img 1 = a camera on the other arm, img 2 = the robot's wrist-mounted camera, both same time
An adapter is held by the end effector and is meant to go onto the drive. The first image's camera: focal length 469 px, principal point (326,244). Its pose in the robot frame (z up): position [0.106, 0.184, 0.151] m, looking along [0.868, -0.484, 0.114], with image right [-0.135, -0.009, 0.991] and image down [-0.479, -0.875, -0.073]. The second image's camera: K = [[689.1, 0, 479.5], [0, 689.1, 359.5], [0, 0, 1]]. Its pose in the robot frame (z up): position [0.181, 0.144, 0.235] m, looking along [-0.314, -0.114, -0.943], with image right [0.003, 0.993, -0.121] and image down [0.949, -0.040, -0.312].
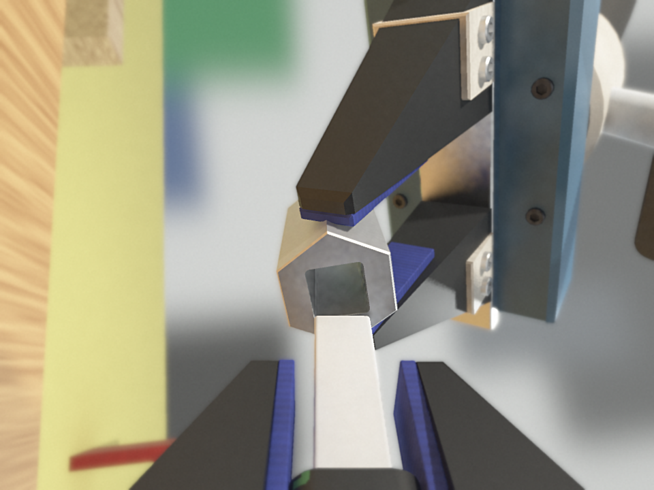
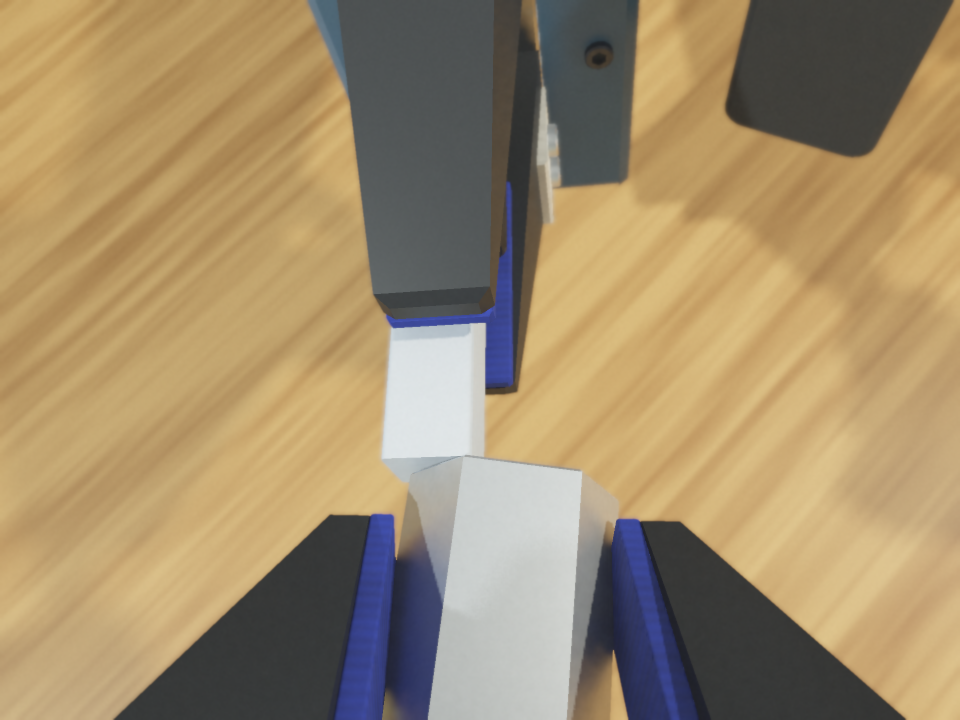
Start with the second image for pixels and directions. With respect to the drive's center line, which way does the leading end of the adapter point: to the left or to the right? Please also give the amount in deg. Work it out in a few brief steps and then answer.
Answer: Leading end at (514,485)
20 mm back along its center line: (493,693)
If it were straight, that would be at (516,695)
The difference has a component of 23.2 px to the left
At about 10.67 px/mm, that's 23.2 / 10.67 = 2.2 mm
Its tail end leans asin(2.2 / 20) = 6° that way, so its leading end points to the right
Answer: right, 6 deg
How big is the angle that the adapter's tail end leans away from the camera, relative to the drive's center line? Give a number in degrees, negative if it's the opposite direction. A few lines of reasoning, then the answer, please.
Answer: If it were straight, the adapter would be seen about 75° from end-on
It's seen about 76° from end-on
Its tail end leans 76 - 75 = 1° further from the camera, so its leading end points nearer to the camera
Answer: 1
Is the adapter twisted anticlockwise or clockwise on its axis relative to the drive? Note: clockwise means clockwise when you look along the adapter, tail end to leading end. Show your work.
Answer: Across its leading end, its midline runs from (417,472) to (612,498)
Matched to the drive, that would run from (419,477) to (614,493)
So it's rolled about 11° clockwise
Answer: clockwise
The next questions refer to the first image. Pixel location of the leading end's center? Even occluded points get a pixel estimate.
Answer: (338,291)
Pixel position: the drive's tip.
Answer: (341,337)
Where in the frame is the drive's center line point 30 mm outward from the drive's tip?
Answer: (335,252)
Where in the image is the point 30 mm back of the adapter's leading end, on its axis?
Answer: (332,229)
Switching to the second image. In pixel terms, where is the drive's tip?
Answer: (434,470)
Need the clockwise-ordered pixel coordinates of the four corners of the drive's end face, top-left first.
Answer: (379,458), (471,455), (484,480), (402,482)
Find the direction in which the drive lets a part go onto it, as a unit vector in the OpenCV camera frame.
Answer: [0.01, -0.91, 0.42]
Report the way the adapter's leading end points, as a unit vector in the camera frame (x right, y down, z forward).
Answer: [0.12, -0.91, 0.40]
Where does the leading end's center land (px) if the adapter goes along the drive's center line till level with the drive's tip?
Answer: (514,469)
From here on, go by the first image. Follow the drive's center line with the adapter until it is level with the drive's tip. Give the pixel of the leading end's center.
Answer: (338,297)
